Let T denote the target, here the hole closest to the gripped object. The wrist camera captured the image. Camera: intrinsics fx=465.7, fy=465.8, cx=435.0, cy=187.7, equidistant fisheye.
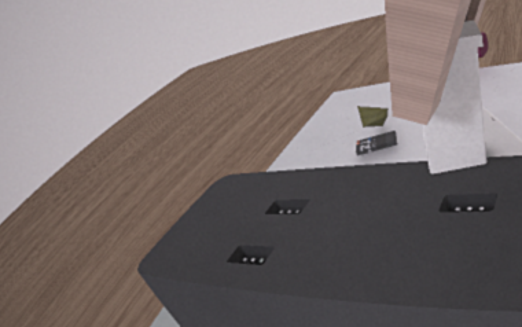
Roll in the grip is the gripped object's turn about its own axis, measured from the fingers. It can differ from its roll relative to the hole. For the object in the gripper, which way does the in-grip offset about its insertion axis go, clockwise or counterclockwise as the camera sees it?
counterclockwise
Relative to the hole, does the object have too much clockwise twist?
No.
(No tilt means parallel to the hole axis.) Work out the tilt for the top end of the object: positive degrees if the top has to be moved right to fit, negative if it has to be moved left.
-4.9°
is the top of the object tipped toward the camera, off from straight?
yes
